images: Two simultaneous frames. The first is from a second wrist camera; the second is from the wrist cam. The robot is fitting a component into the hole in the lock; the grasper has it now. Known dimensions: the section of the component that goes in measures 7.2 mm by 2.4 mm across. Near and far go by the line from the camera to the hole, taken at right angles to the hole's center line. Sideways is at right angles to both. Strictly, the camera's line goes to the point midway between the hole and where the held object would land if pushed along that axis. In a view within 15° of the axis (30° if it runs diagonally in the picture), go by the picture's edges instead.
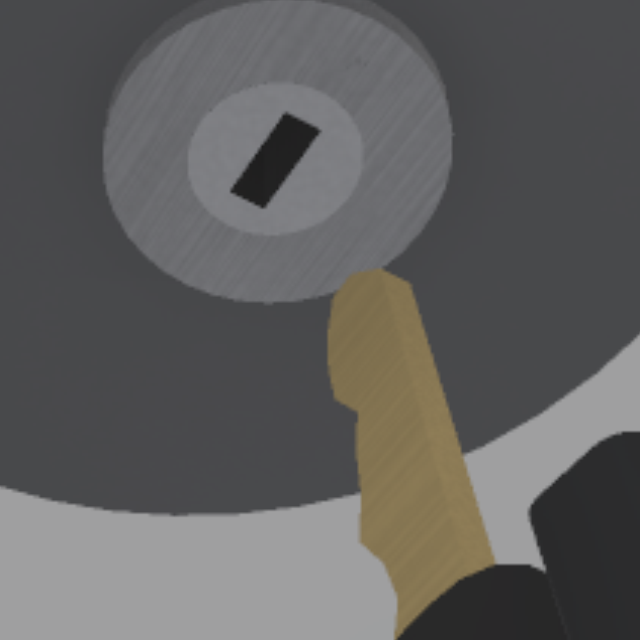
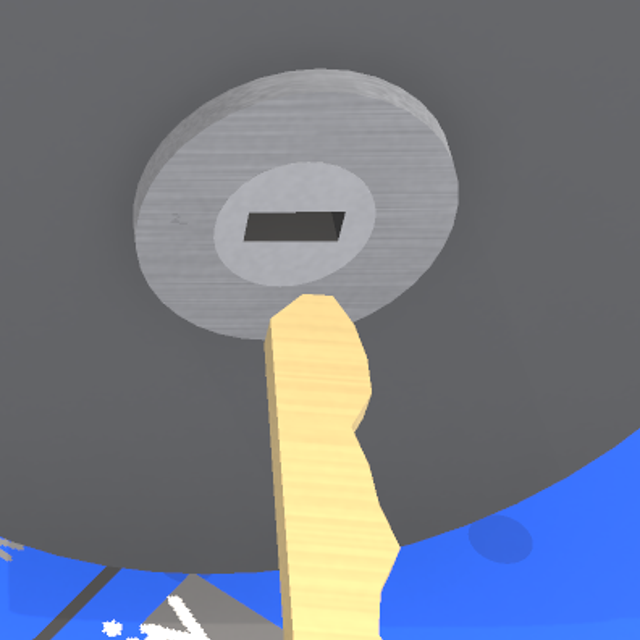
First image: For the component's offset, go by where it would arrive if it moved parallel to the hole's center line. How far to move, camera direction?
2.1 mm toward the camera.
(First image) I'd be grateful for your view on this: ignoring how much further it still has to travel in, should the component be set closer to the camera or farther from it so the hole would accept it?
closer
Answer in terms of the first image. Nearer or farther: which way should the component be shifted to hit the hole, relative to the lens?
Nearer
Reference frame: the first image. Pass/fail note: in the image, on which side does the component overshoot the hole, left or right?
Right
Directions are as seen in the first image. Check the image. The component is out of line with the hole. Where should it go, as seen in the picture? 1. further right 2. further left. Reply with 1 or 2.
2
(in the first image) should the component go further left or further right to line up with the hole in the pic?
further left
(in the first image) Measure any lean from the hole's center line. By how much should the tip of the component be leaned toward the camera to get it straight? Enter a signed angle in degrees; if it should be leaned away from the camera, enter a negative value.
2°
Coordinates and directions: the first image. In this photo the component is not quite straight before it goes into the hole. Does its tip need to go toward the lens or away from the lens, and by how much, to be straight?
Toward the lens, 2°
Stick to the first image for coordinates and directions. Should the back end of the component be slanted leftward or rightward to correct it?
It should be slanted leftward.
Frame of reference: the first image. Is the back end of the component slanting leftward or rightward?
It slants rightward.
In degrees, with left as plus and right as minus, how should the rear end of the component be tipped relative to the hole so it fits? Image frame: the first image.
+5°
